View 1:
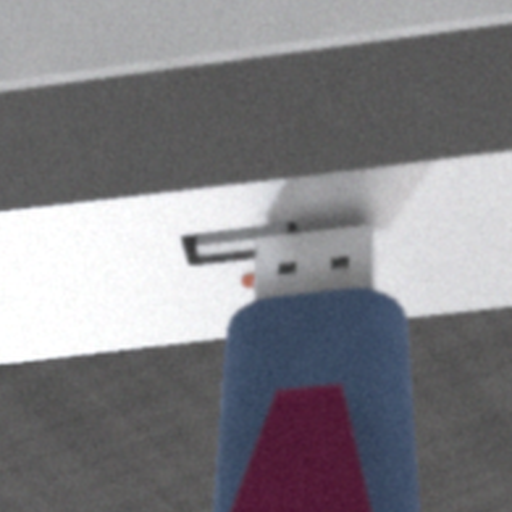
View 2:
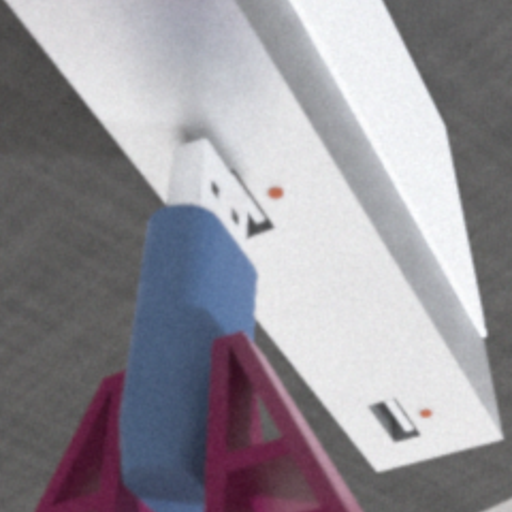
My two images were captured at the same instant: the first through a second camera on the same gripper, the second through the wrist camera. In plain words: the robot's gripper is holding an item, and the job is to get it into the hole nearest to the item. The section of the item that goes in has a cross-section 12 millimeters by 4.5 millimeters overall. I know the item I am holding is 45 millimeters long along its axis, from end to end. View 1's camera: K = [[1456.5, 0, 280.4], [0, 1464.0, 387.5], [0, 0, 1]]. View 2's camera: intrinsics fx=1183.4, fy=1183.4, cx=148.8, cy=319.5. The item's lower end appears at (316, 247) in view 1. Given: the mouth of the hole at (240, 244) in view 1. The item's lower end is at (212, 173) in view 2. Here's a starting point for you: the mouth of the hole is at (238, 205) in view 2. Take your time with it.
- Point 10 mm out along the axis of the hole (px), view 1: (238, 314)
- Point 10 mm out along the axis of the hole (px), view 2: (241, 263)
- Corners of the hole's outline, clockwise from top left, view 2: (200, 181), (234, 168), (276, 228), (243, 240)
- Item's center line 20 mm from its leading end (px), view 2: (198, 303)
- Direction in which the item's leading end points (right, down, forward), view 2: [0.11, -0.80, 0.59]
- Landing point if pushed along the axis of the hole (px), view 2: (211, 165)
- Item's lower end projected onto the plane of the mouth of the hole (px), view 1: (316, 237)
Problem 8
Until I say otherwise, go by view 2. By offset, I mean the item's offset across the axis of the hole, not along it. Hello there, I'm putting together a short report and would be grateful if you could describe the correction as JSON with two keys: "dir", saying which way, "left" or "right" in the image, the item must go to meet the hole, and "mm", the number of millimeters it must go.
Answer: {"dir": "right", "mm": 3.3}
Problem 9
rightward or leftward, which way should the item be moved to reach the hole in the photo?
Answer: rightward
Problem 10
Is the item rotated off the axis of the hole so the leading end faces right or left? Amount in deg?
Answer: 5 deg right
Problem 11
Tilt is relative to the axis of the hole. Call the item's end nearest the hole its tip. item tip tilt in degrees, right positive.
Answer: 5
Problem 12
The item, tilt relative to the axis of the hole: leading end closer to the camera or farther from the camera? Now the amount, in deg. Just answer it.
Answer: 2 deg closer
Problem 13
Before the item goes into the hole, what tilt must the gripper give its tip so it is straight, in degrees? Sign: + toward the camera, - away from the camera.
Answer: -2°
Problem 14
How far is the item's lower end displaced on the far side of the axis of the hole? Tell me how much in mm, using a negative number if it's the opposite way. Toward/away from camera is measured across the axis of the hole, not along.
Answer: -7.2
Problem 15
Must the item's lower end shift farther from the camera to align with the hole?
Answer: Yes
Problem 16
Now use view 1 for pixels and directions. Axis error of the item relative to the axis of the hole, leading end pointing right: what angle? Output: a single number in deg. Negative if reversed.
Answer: 1
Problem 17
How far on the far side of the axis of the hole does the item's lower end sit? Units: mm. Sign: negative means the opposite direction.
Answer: -1.1
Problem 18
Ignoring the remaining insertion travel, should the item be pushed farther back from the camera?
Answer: Yes.
